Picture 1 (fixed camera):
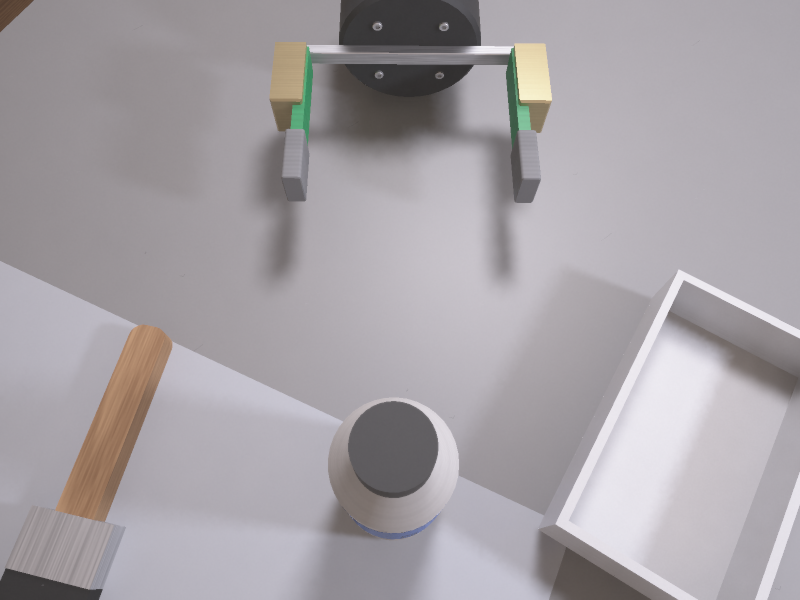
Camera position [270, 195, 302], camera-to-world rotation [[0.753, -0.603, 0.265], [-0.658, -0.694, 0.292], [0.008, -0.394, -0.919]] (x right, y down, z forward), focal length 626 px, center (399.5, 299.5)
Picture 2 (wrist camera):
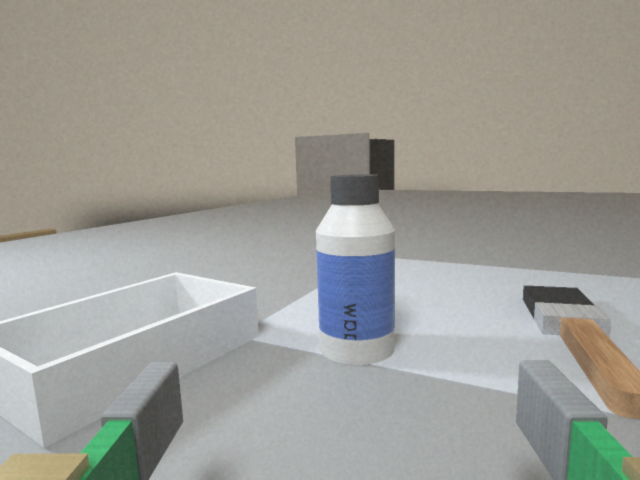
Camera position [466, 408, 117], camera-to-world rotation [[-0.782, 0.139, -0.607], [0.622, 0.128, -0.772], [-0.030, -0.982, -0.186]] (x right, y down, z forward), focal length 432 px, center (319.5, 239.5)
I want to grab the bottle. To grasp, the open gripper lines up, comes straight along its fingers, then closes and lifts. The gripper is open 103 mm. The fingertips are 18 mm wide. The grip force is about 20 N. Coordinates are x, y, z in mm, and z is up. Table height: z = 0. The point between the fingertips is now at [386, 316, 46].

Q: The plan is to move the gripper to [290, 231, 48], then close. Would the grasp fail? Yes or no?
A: No

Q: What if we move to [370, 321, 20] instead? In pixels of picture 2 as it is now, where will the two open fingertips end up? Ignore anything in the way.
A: [239, 453] and [551, 455]

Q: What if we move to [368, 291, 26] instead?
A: [205, 397] and [472, 396]

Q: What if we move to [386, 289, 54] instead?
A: [151, 341] and [443, 339]

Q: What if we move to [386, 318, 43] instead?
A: [184, 404] and [523, 403]

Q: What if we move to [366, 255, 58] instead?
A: [170, 297] and [404, 293]

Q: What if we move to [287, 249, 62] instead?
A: [303, 257] and [489, 254]
